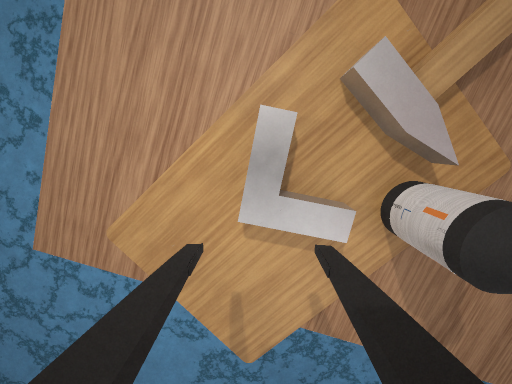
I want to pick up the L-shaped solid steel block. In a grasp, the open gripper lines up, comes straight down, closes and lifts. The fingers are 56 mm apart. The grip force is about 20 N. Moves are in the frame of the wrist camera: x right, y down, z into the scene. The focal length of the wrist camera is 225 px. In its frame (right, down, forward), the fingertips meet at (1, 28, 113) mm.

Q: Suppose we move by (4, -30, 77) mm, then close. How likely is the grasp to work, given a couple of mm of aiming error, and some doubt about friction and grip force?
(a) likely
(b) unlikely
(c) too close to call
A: a

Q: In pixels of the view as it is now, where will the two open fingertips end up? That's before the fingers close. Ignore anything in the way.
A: (229, 189) and (295, 189)

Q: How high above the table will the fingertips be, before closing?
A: 9 mm

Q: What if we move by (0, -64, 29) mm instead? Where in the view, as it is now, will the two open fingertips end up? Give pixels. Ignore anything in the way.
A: (214, 135) and (302, 135)

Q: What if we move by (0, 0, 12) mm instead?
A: (208, 241) and (308, 242)

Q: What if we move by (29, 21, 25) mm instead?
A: (260, 270) and (351, 271)

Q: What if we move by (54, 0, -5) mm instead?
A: (312, 249) and (430, 251)

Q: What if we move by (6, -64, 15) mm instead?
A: (220, 128) and (319, 128)

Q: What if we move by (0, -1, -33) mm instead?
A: (182, 267) and (338, 269)

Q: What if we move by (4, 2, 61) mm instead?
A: (226, 230) and (299, 231)

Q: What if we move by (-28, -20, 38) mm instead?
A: (175, 204) and (258, 204)
